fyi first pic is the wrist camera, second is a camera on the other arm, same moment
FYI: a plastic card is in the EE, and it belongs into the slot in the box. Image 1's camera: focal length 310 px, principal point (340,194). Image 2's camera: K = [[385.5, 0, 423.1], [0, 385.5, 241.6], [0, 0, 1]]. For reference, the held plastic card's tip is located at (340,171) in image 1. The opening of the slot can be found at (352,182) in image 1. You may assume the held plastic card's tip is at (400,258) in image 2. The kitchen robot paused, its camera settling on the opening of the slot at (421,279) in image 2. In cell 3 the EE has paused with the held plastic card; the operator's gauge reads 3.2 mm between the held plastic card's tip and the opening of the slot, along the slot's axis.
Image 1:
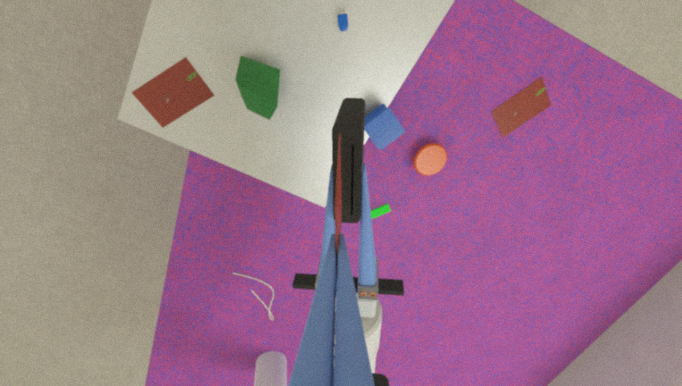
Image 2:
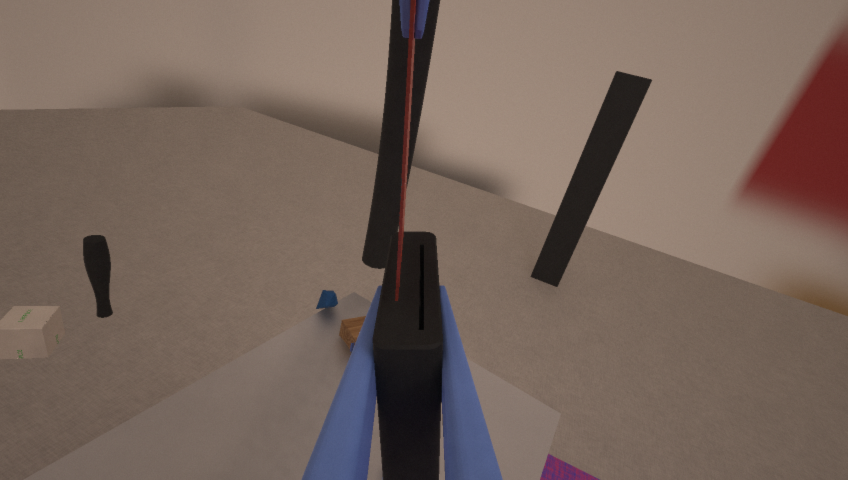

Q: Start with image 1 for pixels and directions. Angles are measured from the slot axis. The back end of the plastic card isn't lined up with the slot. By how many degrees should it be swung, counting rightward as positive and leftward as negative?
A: -4°
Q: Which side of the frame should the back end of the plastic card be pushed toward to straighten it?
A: Left
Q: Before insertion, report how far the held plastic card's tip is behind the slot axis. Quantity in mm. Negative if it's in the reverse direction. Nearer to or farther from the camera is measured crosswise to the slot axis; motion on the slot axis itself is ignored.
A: -8.3
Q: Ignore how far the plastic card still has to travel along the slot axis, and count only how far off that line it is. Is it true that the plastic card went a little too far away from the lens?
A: No
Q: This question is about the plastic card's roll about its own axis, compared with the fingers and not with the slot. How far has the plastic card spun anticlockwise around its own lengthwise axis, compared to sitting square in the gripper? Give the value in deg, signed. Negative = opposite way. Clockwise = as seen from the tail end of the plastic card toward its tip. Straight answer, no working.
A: 0
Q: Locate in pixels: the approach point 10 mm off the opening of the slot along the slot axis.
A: (351,189)
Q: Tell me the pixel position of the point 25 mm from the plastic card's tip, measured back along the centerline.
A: (339,190)
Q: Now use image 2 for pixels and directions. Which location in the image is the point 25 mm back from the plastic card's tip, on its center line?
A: (403,194)
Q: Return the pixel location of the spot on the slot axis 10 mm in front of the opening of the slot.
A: (421,254)
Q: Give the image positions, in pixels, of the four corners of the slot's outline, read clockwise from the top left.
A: (420,245), (423,245), (423,327), (418,327)
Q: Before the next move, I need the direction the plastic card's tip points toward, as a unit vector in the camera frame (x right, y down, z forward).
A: [-0.08, 0.89, 0.45]
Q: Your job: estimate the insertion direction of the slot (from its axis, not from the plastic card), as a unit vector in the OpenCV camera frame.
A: [0.00, 0.90, 0.44]
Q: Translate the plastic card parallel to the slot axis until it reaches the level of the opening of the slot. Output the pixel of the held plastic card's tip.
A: (400,265)
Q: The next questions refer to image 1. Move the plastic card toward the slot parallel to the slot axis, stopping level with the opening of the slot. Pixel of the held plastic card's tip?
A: (340,169)
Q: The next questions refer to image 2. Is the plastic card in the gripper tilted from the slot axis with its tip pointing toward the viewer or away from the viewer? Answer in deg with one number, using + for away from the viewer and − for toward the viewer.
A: 1
